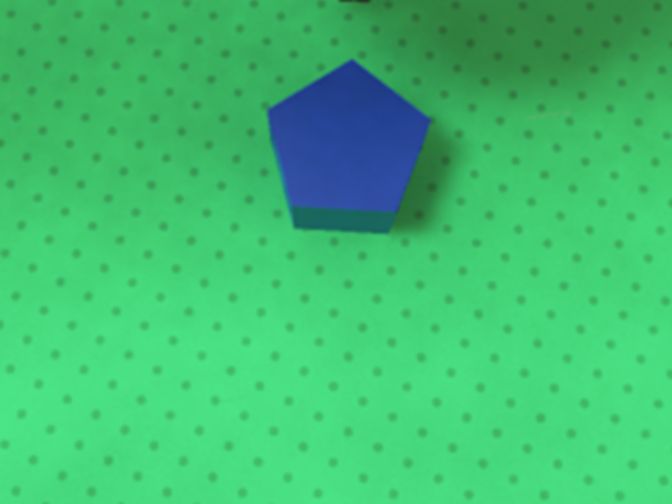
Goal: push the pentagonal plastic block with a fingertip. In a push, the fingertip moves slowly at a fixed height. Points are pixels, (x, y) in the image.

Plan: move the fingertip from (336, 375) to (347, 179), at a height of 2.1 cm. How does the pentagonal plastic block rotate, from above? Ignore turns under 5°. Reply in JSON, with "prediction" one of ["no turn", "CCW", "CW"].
{"prediction": "no turn"}
